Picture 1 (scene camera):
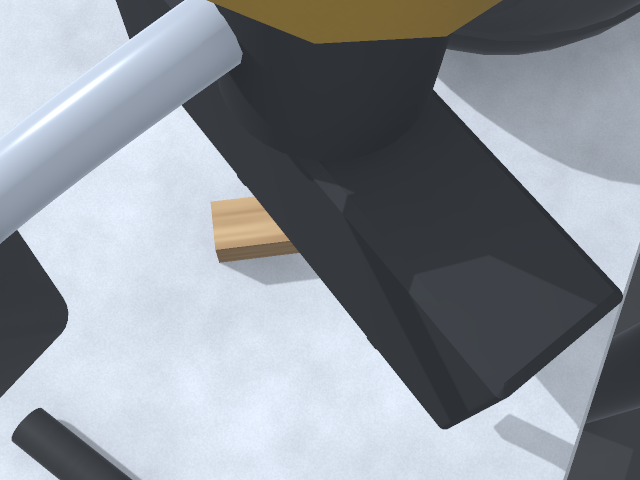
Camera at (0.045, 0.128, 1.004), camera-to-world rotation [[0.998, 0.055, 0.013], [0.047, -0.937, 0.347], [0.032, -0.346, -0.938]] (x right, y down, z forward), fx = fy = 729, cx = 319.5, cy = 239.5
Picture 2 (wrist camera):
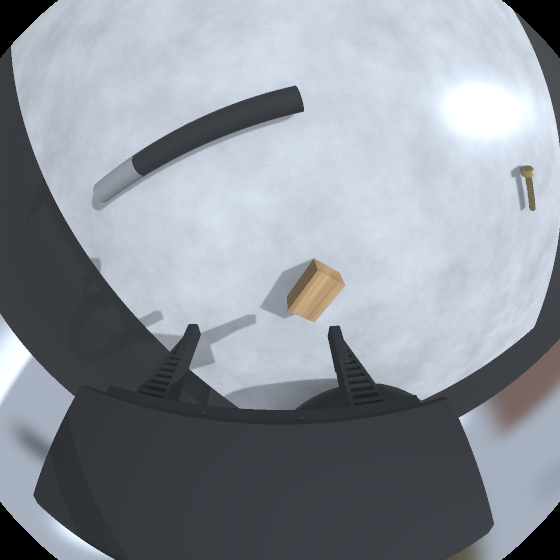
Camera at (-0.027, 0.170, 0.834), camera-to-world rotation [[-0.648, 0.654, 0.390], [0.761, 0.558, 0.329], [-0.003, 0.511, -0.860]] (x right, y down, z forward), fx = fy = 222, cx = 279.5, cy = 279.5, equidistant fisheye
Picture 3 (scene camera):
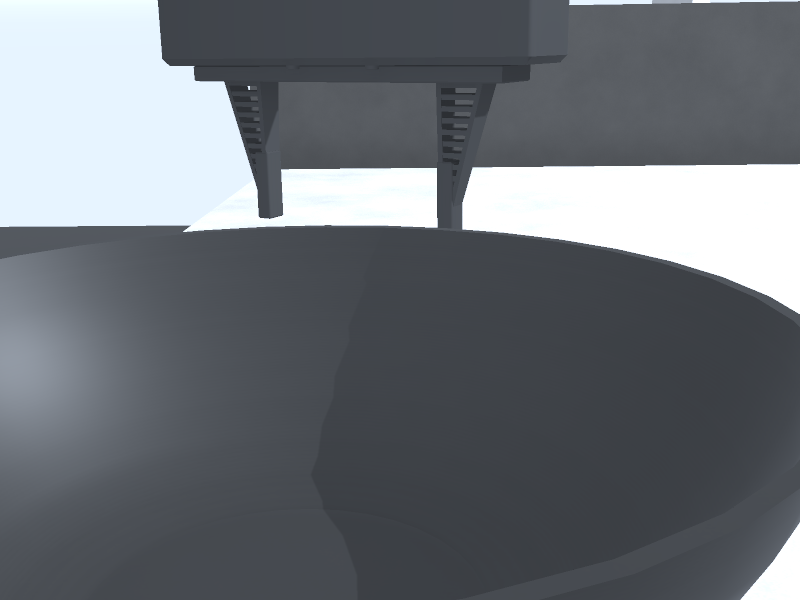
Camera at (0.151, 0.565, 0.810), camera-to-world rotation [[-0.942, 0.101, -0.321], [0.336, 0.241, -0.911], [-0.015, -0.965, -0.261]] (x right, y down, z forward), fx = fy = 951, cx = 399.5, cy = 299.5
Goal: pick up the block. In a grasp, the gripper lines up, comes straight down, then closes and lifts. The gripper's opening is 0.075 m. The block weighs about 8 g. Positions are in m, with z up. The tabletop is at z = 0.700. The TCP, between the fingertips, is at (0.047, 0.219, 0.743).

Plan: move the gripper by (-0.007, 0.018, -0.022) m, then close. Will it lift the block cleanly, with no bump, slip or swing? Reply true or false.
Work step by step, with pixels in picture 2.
Open fingertips: (236, 316) and (347, 315)
Their height above the table: 0.021 m
Way in: clear.
Between the pads: nothing. They close 0.004 m short of it.
Answer: false
